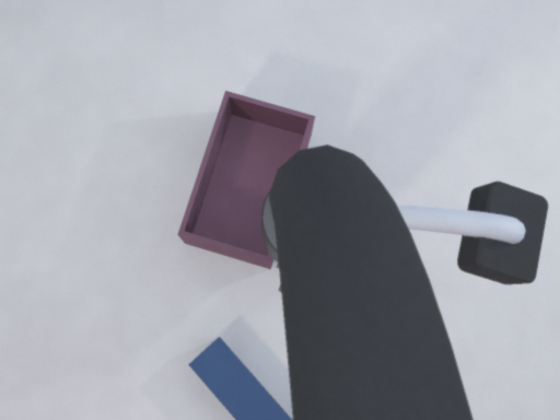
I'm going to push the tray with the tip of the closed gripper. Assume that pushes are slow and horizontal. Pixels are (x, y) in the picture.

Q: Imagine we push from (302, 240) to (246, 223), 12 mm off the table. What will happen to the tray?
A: It slides, and turns clockwise by about 15° (seen from above).

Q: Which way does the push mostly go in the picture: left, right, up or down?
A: left
